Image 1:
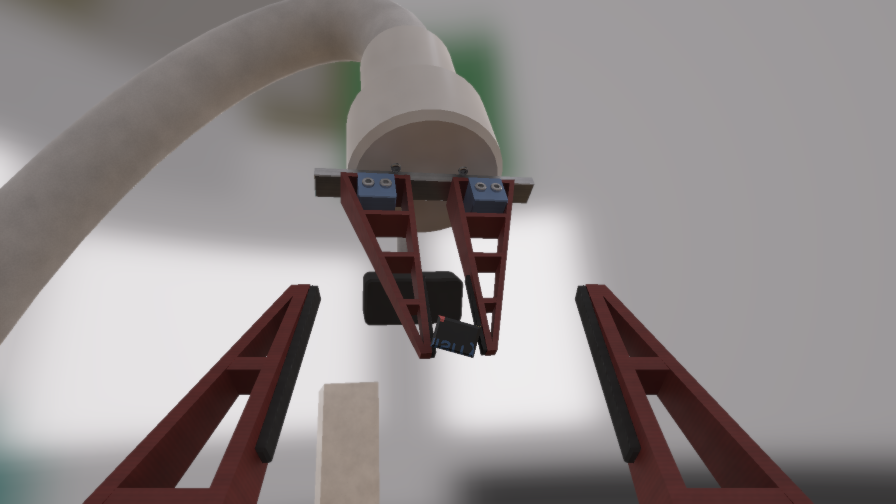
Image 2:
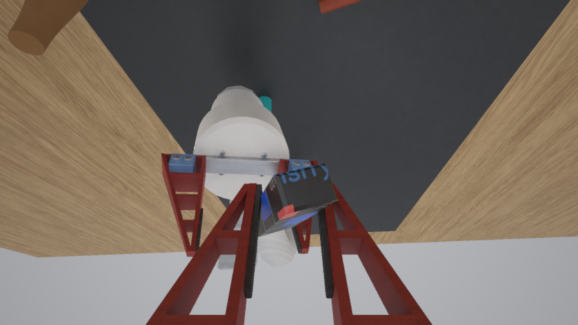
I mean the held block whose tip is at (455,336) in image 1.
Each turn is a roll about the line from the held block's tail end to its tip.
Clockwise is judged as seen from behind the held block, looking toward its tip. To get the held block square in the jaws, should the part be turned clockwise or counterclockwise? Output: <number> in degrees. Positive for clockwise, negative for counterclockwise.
18
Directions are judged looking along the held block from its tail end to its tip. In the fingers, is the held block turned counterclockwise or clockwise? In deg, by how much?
counterclockwise, 18°
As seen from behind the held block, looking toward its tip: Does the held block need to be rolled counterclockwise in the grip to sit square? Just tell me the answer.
no
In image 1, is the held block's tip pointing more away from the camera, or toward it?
toward
